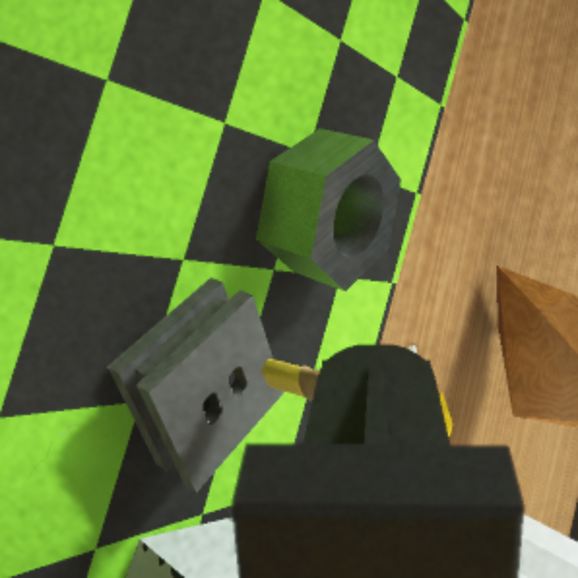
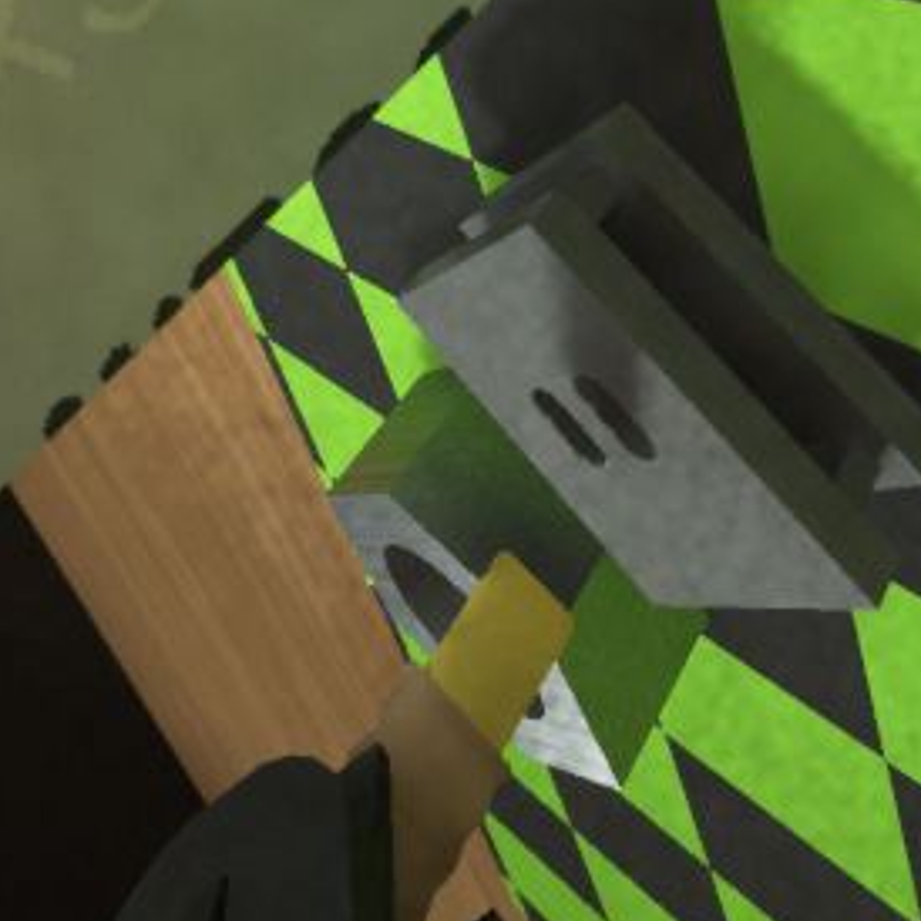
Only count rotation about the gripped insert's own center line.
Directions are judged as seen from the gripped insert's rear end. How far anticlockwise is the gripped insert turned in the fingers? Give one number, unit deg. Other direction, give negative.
20.6

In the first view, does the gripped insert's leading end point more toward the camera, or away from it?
Away

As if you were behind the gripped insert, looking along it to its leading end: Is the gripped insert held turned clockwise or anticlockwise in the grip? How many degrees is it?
20.6 degrees anticlockwise

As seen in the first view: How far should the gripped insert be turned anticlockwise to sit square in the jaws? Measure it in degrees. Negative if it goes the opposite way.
-20.6

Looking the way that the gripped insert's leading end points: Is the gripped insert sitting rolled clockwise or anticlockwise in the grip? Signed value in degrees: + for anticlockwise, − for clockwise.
20.6
